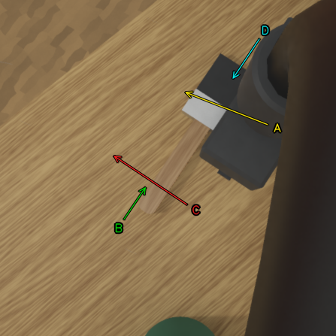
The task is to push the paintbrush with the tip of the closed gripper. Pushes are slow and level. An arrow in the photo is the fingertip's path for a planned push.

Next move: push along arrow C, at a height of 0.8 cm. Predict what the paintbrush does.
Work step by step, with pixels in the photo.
The push goes from [186, 204] to [114, 156].
In the photo, it goes mostly left.
The center of mass is at [203, 123].
The push's line passes below the center of mass.
Pushing left, below the center of mass, turns it clockwise.
Answer: It slides, and turns clockwise by about 35° (seen from above).
